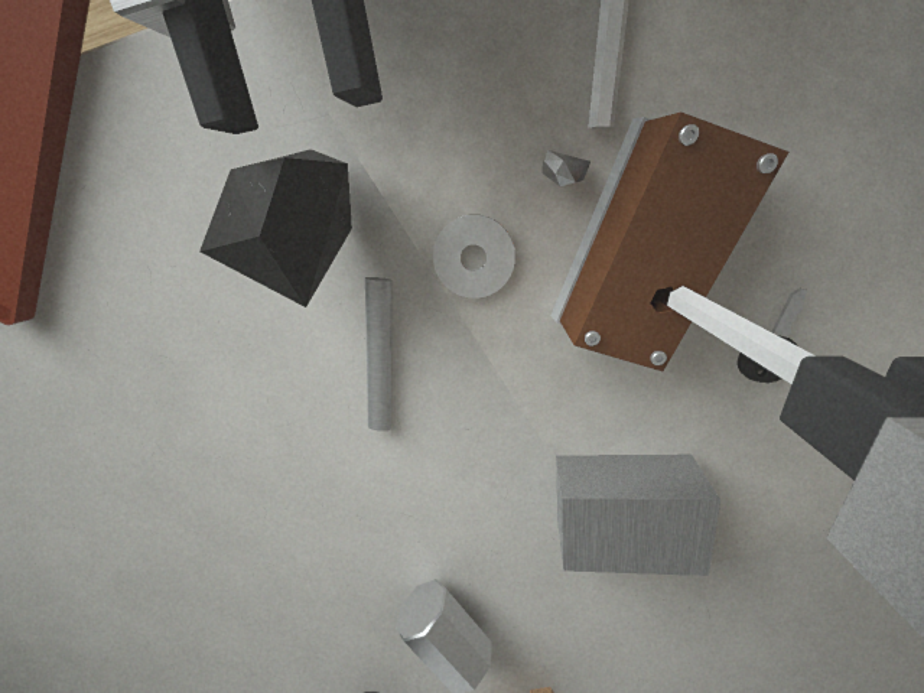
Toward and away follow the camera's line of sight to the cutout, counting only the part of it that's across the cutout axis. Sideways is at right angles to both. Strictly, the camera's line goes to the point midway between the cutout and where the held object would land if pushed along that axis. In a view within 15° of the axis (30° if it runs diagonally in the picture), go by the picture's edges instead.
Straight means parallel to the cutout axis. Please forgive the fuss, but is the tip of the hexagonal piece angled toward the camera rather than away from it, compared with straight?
Yes

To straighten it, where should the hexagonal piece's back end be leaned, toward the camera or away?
It should be leaned toward the camera.

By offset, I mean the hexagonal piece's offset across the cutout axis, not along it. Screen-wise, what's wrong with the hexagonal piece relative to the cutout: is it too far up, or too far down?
It's too far up on the screen.

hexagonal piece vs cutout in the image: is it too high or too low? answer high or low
high

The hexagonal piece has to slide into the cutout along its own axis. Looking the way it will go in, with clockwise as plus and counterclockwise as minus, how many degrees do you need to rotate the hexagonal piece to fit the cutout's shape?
+17°

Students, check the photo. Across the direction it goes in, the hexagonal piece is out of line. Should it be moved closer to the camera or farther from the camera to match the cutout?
Closer

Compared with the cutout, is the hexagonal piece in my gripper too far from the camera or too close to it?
It's too far from the camera.

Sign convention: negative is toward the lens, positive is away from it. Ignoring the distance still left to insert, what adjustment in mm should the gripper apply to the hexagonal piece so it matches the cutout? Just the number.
-2.5
